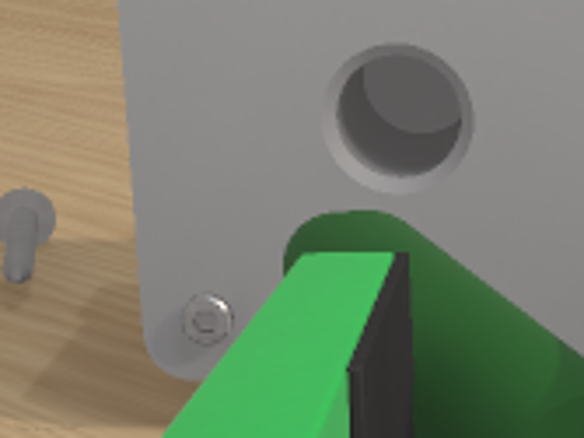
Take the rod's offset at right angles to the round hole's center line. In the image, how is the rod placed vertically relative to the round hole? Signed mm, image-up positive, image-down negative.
-1.0 mm
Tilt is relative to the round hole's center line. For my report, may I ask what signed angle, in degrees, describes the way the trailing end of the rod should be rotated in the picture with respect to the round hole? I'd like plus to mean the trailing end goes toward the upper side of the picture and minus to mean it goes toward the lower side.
+2°
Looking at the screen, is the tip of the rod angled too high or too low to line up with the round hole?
Too high
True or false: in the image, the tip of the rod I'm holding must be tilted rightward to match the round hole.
True
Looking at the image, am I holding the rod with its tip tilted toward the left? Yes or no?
Yes
